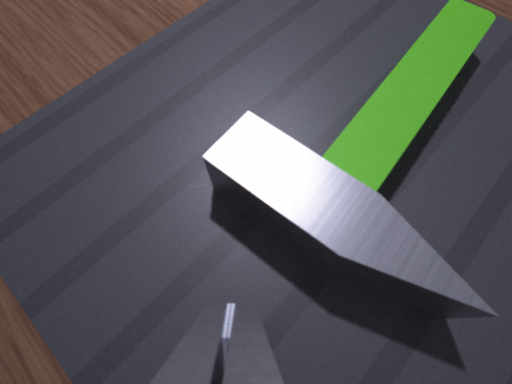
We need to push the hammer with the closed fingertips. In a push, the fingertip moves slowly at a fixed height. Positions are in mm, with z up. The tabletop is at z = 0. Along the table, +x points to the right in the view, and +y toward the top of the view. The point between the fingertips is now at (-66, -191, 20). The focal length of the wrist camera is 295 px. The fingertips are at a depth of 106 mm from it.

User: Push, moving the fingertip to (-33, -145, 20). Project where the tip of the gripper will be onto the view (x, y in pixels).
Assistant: (311, 201)

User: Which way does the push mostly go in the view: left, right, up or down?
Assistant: up

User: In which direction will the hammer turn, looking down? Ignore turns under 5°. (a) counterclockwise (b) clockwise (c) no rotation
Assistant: c

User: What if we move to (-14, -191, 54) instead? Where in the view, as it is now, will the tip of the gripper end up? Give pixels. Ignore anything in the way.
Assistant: (425, 318)

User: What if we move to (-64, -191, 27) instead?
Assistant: (235, 320)

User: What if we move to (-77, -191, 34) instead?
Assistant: (193, 320)
